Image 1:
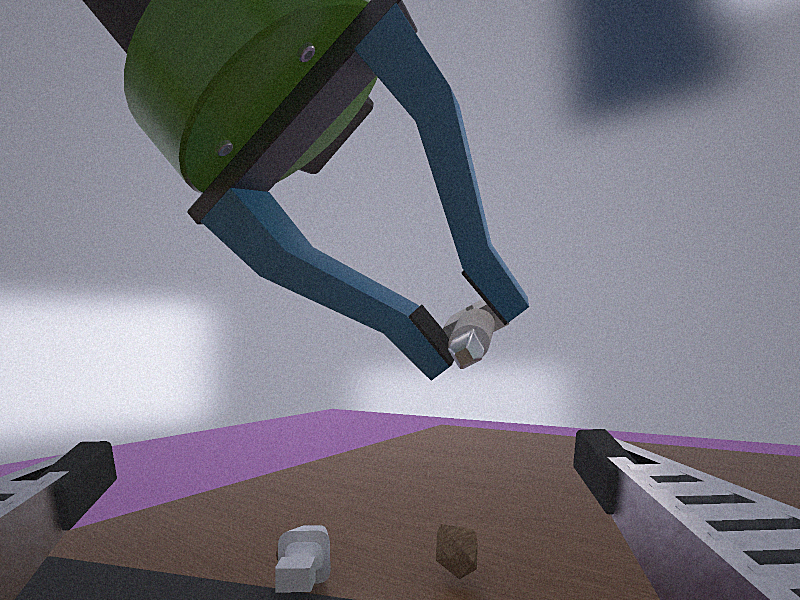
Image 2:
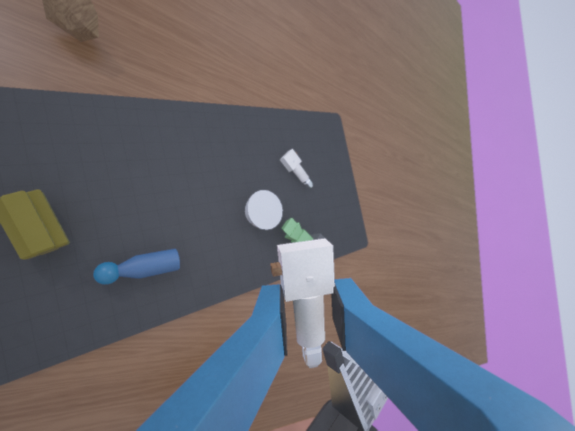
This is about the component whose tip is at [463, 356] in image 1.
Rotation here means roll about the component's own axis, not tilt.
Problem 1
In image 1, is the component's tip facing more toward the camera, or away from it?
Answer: Toward
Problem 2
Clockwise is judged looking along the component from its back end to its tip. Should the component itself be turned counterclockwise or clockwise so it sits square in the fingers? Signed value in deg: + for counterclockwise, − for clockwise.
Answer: -10
